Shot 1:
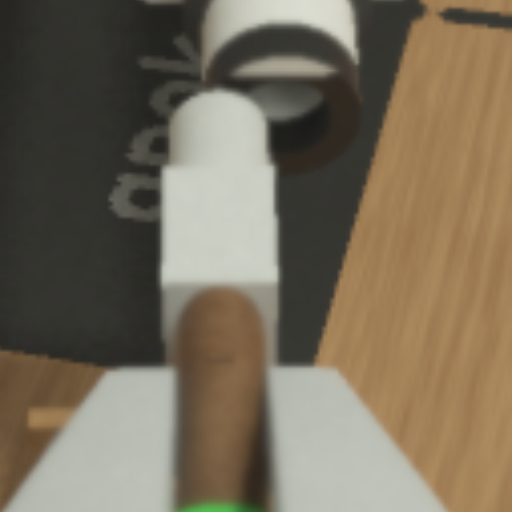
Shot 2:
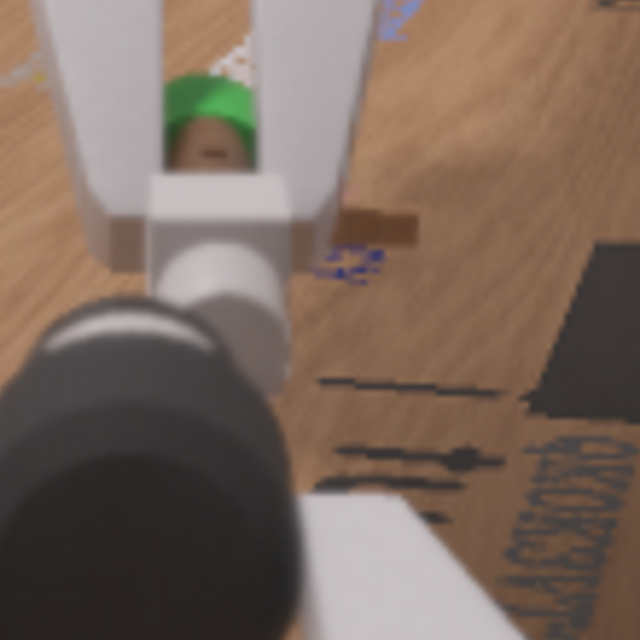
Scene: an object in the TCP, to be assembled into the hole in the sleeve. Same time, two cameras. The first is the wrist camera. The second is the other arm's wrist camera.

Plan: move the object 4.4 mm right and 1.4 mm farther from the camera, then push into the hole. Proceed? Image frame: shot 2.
Not yet. That move goes the wrong way. Shift the object 4.4 mm left and 1.4 mm farther from the camera. Then push it straight in.
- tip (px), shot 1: x=217, y=126
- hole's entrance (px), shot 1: x=282, y=118
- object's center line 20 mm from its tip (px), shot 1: x=220, y=347
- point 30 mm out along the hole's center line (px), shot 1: x=298, y=460
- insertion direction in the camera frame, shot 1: [0.07, -0.71, 0.70]
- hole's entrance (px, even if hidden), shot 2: x=128, y=405
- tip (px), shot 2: x=224, y=355
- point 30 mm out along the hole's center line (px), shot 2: x=129, y=251
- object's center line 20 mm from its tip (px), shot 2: x=213, y=253
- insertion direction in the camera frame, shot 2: [-0.11, 0.30, -0.95]
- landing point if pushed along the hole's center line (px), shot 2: x=226, y=370
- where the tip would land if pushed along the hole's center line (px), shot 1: x=217, y=100
